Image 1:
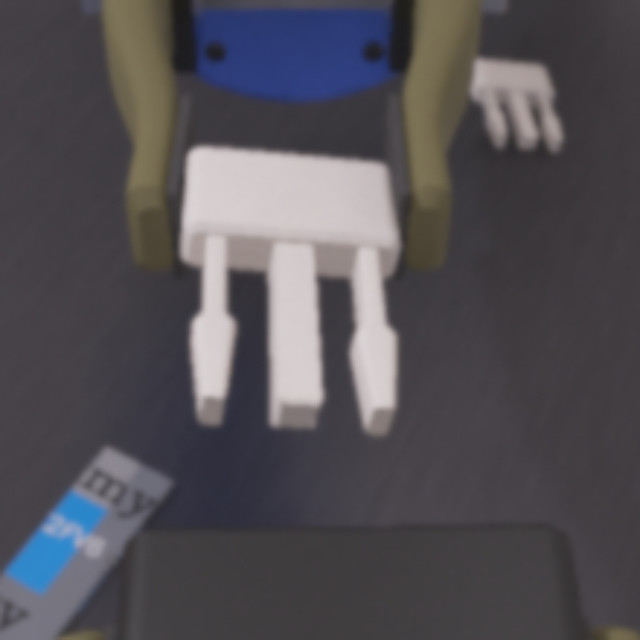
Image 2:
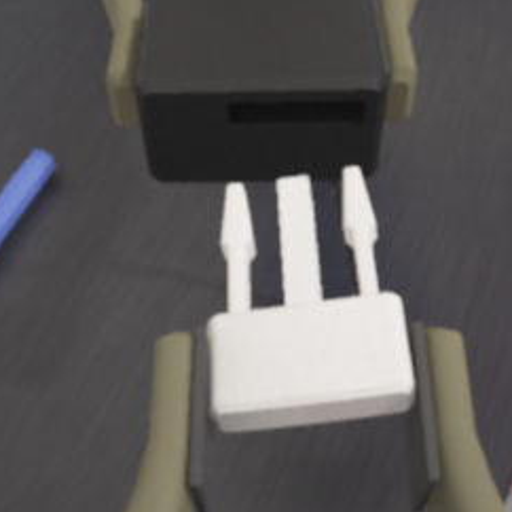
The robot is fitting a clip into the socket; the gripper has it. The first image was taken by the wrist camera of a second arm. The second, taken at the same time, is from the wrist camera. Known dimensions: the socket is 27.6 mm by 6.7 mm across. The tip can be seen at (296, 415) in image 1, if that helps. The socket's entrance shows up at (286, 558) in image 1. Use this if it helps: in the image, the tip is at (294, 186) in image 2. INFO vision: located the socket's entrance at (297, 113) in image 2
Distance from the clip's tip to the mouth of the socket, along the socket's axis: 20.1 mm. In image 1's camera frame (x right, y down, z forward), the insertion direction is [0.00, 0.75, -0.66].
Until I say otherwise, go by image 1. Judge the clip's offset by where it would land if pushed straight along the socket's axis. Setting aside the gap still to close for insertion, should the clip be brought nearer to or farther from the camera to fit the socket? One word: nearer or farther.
farther
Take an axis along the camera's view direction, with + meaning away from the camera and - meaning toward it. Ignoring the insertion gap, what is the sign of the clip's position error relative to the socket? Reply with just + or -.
-
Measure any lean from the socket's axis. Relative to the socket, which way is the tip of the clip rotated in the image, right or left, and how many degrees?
Right, 1.5 degrees
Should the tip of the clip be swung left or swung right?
It should be swung left.
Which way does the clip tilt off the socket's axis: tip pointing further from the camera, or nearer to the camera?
Further
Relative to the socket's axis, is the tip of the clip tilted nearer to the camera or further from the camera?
Further
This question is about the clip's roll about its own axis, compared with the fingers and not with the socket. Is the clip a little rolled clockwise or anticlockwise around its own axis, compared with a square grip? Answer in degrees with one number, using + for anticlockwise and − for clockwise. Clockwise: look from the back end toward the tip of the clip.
8.6
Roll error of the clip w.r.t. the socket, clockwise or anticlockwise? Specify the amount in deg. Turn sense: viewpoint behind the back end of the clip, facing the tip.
Anticlockwise, 8.5°
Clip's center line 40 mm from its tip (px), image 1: (288, 199)
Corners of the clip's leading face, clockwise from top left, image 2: (226, 185), (358, 166), (360, 187), (232, 205)
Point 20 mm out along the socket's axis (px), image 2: (301, 191)
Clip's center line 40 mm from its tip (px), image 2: (310, 379)
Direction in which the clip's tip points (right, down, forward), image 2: [-0.04, -0.69, 0.72]
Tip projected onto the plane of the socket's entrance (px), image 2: (290, 108)
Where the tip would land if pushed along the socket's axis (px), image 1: (297, 551)
